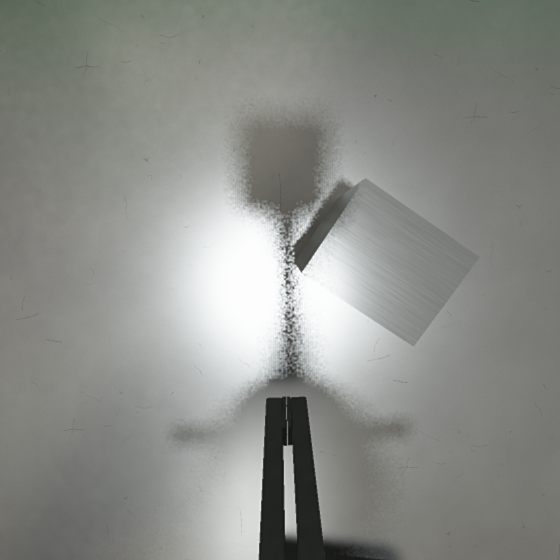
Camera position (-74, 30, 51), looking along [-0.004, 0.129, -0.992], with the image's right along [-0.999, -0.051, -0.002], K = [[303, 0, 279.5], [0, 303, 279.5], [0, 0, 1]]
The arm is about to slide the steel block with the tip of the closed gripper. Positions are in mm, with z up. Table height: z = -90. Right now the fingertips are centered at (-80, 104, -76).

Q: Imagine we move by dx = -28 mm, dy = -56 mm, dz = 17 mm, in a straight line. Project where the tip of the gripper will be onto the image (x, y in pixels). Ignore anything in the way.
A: (370, 292)

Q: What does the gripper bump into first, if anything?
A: The steel block

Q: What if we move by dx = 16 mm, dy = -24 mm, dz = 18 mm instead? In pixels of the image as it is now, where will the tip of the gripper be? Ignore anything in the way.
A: (247, 368)

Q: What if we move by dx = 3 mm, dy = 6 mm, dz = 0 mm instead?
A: (280, 416)
